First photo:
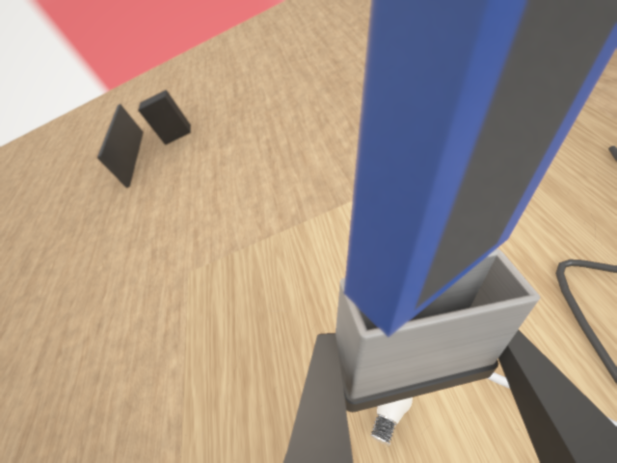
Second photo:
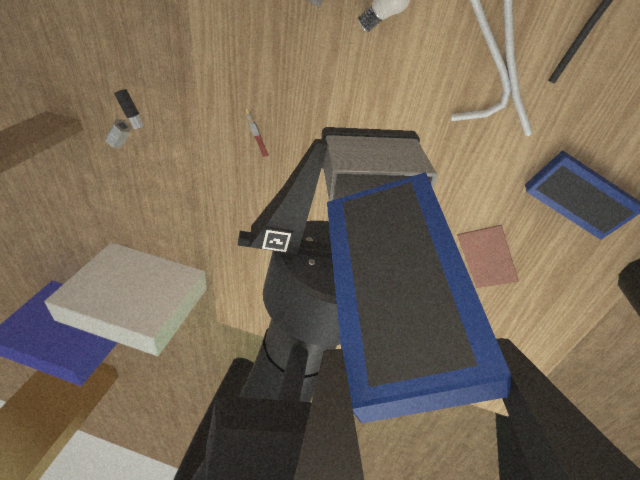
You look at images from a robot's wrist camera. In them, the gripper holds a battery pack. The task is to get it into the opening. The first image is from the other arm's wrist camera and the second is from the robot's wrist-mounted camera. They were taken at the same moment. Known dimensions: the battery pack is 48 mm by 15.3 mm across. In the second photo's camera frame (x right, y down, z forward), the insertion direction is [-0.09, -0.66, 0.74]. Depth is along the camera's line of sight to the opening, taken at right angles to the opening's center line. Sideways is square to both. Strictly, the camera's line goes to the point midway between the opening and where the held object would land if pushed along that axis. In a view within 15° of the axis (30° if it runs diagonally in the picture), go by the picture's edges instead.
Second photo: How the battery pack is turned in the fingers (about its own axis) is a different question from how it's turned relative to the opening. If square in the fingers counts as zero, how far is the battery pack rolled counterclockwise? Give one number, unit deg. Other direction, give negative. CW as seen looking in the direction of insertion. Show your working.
Across its tip, its midline runs from (333, 210) to (424, 183)
Square in the fingers, that would run from (331, 198) to (424, 197)
So it's rolled about 20° counterclockwise
Answer: +20
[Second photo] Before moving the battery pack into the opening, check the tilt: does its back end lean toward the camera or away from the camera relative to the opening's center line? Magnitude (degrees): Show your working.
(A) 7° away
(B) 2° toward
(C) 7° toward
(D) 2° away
Tip at (378, 197)
50 mm back along its center line: (398, 276)
If it were straight, that would be at (403, 271)
The difference has a component of 3.2 px away from the camera
At about 1.68 px/mm, that's 3.2 / 1.68 = 1.9 mm
Its back end leans asin(1.9 / 50) = 2° that way, so its tip points toward the camera
Answer: D
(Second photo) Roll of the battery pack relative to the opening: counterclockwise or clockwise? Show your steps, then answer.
Across its tip, its midline runs from (333, 210) to (424, 183)
Matched to the opening, that would run from (331, 195) to (423, 199)
So it's rolled about 24° counterclockwise
Answer: counterclockwise
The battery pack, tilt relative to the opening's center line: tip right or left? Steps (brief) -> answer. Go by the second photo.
Tip at (378, 197)
50 mm back along its center line: (398, 276)
If it were straight, that would be at (403, 271)
The difference has a component of 6.9 px left
At about 2.58 px/mm, that's 6.9 / 2.58 = 2.7 mm
Its back end leans asin(2.7 / 50) = 3° that way, so its tip points right
Answer: right
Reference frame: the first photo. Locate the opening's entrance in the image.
(438, 287)
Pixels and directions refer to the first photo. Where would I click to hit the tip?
(429, 267)
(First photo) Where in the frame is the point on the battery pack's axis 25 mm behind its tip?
(455, 197)
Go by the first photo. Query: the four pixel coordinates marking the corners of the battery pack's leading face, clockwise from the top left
(350, 296), (462, 217), (500, 241), (387, 333)
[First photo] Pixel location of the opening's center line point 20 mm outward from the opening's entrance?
(458, 237)
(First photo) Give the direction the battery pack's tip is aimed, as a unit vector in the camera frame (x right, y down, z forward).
[0.01, 0.68, 0.73]
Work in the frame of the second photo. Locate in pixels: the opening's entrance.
(382, 189)
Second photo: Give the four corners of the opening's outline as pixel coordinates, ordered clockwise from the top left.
(337, 174), (433, 177), (424, 203), (333, 201)
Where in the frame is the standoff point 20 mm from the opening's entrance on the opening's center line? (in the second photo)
(391, 213)
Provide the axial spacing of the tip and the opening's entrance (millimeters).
8.7
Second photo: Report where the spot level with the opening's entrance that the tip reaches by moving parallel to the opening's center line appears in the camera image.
(374, 187)
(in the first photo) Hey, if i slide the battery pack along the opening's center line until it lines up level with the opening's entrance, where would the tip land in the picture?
(422, 288)
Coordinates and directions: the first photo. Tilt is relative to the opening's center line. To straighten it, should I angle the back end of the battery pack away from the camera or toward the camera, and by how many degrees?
Away from the camera, 4 degrees
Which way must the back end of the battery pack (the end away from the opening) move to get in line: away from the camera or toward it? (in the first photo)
Away from the camera
